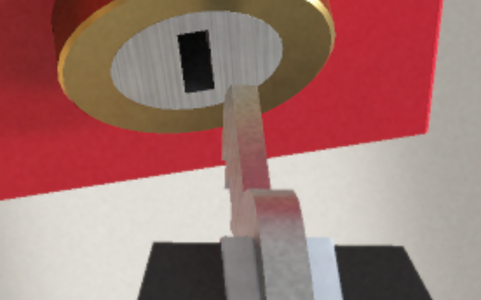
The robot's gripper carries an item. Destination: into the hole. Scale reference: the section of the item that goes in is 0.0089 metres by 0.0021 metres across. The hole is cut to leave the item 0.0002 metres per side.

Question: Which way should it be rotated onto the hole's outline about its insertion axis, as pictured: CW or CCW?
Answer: CCW
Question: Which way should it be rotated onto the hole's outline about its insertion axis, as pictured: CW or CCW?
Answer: CCW
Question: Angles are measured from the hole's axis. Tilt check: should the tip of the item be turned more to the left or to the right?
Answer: left
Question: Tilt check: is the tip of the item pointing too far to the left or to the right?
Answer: right
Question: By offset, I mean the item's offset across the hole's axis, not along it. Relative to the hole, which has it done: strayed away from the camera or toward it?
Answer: away
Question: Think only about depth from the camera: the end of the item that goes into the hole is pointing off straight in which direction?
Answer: Away from the camera
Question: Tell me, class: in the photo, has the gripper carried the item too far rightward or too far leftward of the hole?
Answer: It has carried it too far rightward.
